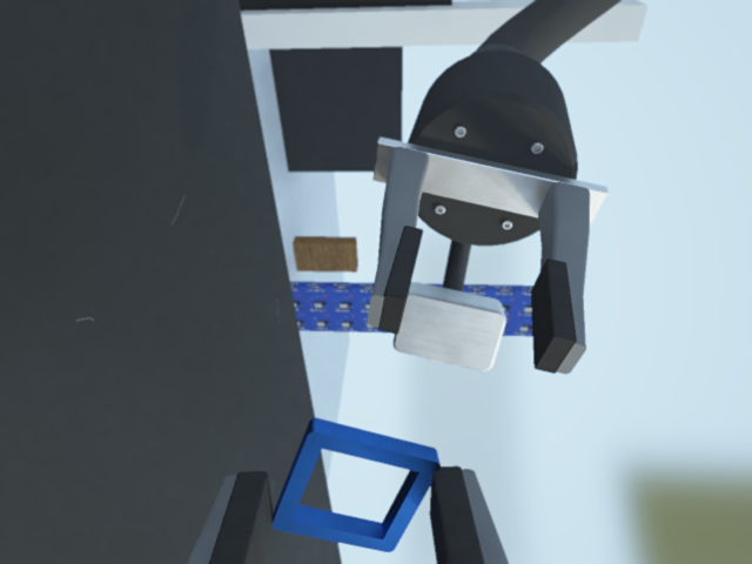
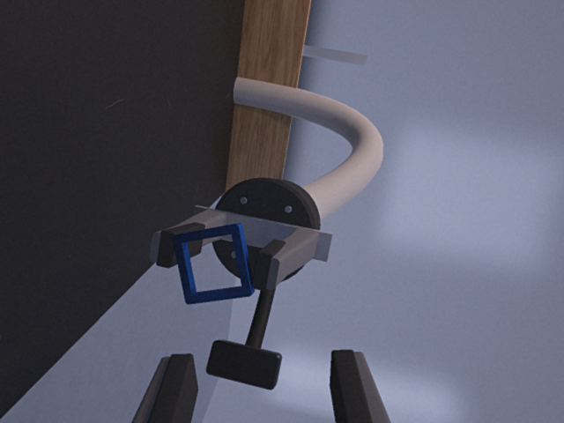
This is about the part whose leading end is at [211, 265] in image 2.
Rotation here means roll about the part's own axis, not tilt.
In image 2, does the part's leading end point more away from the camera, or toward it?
toward

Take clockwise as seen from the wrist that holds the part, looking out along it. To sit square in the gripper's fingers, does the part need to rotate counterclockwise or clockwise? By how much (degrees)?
counterclockwise, 21 deg

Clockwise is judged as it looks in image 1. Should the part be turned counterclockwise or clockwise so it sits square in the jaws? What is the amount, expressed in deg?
counterclockwise, 21 deg

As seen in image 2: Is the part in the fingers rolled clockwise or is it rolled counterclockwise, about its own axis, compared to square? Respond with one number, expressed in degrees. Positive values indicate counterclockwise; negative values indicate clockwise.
21

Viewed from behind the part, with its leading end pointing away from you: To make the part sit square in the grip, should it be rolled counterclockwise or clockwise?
counterclockwise
